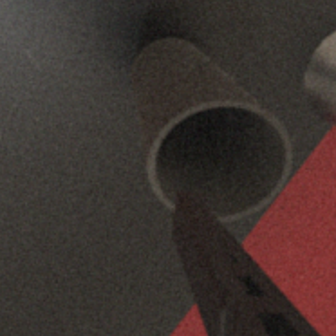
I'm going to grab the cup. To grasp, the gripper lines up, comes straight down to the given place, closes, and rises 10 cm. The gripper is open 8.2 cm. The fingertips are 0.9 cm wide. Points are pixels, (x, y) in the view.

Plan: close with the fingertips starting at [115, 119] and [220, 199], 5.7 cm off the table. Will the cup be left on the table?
Yes
